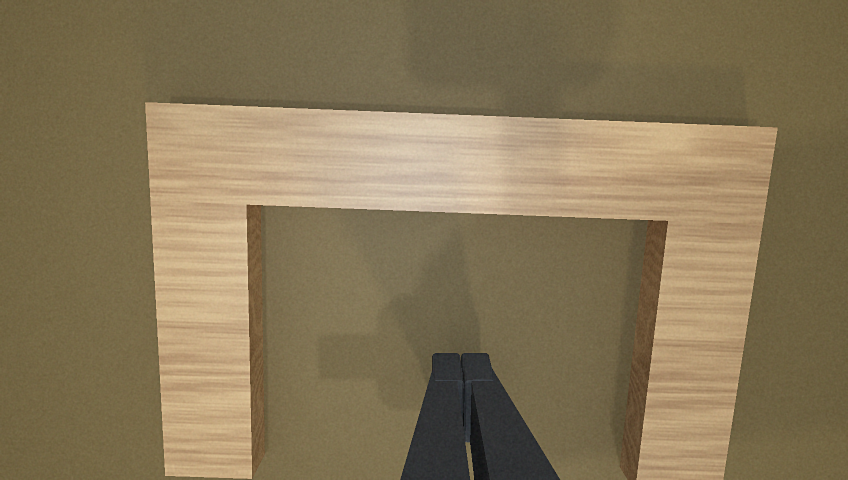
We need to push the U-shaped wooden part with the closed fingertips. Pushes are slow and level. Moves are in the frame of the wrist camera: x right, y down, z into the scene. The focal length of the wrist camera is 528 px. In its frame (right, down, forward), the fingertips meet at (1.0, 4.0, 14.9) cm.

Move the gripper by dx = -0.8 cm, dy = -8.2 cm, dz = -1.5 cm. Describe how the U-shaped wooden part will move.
It slides along with almost no turn.
